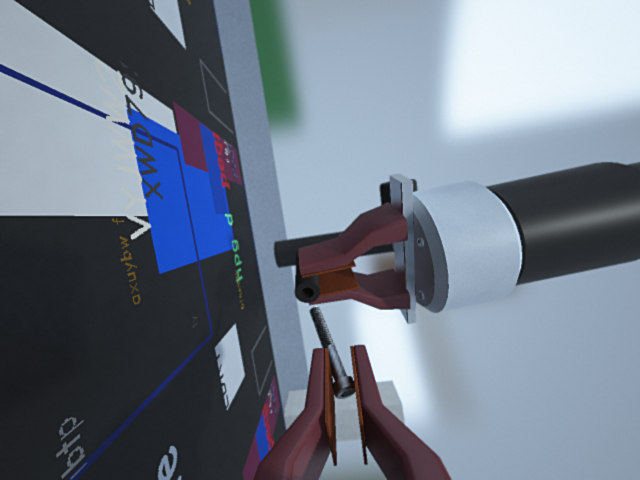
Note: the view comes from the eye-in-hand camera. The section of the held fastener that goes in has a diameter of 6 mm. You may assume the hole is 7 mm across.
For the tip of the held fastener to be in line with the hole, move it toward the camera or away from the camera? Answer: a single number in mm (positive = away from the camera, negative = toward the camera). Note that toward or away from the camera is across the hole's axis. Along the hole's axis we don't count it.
-6.8

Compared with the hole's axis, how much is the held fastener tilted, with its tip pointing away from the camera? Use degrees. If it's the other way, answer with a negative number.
-10

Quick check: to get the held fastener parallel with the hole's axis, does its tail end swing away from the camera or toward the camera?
Toward

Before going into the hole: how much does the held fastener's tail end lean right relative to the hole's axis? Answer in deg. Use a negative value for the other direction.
14

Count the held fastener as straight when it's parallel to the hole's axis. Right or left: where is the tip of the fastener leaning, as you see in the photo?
left
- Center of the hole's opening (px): (307, 292)
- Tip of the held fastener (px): (314, 309)
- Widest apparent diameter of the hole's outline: 13 px
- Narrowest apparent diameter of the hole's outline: 10 px
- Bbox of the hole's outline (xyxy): [300, 287, 313, 298]
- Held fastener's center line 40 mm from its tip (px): (343, 384)
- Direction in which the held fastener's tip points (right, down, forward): [-0.29, -0.56, 0.77]
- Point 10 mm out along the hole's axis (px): (307, 305)
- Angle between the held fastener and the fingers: 23 degrees

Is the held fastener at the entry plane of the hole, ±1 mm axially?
No
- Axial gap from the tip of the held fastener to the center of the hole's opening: 5.9 mm
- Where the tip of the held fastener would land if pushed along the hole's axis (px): (314, 302)
